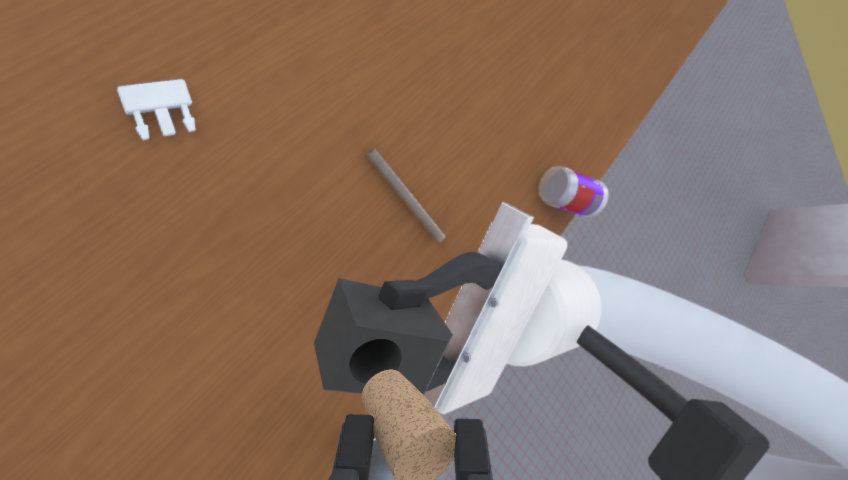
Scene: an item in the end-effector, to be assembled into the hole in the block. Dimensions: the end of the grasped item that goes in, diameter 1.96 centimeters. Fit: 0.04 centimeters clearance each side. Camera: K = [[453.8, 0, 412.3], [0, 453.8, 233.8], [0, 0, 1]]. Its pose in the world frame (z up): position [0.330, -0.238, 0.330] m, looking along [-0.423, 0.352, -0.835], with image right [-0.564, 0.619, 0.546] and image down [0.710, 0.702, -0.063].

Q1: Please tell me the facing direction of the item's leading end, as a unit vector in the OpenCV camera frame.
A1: [-0.46, -0.36, 0.81]

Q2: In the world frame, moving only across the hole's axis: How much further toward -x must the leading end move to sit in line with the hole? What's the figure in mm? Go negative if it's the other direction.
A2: -0.3

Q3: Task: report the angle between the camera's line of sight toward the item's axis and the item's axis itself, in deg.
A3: 47

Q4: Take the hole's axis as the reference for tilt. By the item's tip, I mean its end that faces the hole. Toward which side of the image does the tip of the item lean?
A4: Left

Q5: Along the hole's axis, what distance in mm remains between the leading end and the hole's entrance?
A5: 18.7 mm

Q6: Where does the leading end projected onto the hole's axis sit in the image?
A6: (389, 396)

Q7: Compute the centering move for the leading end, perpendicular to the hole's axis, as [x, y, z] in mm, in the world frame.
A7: [0.3, 4.0, -0.9]

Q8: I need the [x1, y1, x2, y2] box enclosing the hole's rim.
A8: [348, 338, 401, 383]

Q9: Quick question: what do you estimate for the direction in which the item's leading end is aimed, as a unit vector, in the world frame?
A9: [-0.34, -0.25, -0.91]

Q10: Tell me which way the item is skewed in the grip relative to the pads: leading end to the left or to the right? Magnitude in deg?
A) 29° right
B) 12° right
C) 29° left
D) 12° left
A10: C

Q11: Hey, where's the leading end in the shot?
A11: (383, 389)

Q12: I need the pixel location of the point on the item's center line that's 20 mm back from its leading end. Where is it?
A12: (410, 432)

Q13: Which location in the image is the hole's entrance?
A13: (375, 361)

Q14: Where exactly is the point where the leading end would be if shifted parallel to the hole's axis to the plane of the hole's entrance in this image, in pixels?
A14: (370, 354)

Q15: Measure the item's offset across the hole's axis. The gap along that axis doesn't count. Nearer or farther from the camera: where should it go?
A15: farther
